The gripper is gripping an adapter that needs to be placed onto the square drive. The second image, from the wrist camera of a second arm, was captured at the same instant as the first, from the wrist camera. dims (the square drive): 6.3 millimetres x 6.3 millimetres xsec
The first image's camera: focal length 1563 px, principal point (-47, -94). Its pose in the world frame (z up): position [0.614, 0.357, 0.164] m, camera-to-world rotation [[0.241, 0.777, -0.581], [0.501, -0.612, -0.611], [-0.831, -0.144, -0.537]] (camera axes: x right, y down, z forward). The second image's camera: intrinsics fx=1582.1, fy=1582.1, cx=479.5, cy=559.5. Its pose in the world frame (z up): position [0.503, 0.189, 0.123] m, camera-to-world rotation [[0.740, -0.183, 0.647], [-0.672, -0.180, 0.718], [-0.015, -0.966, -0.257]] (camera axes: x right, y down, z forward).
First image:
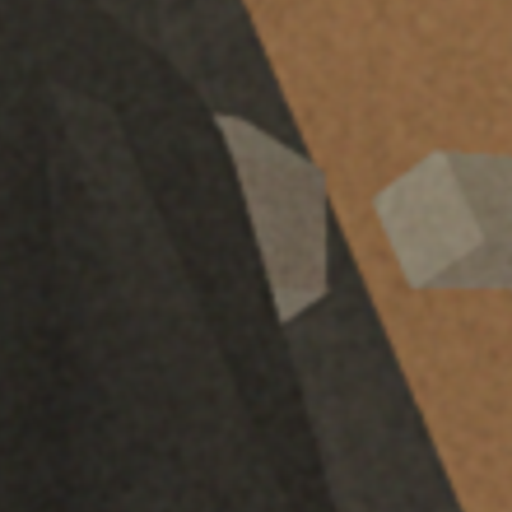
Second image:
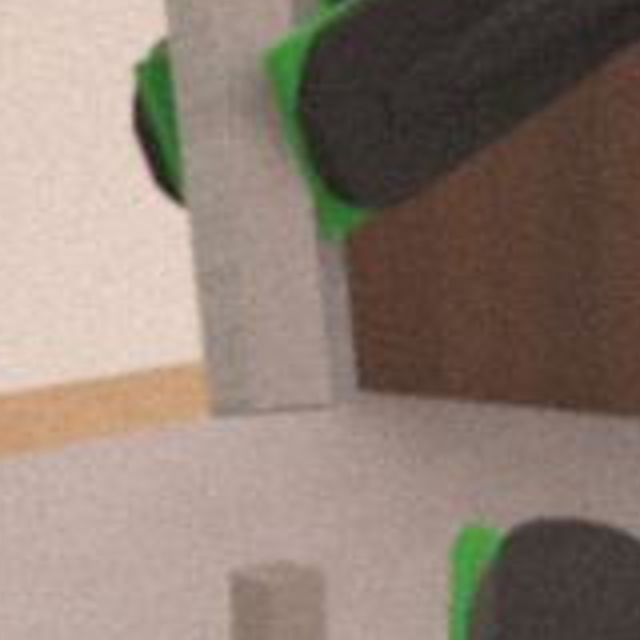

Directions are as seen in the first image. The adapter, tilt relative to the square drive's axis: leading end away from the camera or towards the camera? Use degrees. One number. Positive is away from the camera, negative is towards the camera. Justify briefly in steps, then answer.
If it were straight, the adapter would be seen about 46° from end-on
It's seen about 36° from end-on
Its back end leans 46 - 36 = 10° towards the camera, so its leading end points away from the camera
Answer: 10
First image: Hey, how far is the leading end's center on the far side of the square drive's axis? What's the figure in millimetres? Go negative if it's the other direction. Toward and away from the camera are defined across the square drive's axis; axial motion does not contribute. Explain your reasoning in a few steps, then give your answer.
The first image: leading end at (244, 232), square drive at (426, 219)
The second image: leading end at (285, 411), square drive at (276, 571)
Let g be the gap along the axis, d the offset away from the first image's camera, and s the offset downward in the first image
s ≈ 1.3 mm
In the first image it looks 9.9 mm out along the axis: 0.64 g + 0.77 d - 0.01 s = 9.9
In the second image it looks 13.6 mm out along the axis: 0.97 g - 0.26 d + 0.02 s = 13.6
Solving: g = 14.3 mm, d = 1.0 mm
Answer: 1.0
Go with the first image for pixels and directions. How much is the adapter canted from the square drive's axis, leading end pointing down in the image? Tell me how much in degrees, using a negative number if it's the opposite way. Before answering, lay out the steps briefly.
Leading end at (244, 232)
10 mm back along its center line: (131, 219)
If it were straight, that would be at (107, 226)
The difference has a component of 8.6 px up in the image
At about 19.29 px/mm, that's 8.6 / 19.29 = 0.4 mm
Its back end leans asin(0.4 / 10) = 2° that way, so its leading end points down in the image
Answer: 2
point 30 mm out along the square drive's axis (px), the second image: (259, 224)
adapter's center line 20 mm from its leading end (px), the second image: (260, 174)
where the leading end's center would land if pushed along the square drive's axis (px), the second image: (292, 573)
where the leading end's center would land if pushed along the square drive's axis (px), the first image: (414, 240)
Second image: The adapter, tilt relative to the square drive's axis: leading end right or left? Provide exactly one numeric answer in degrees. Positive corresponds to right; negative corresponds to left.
3
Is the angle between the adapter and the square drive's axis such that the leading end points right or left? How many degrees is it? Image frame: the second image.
3° right
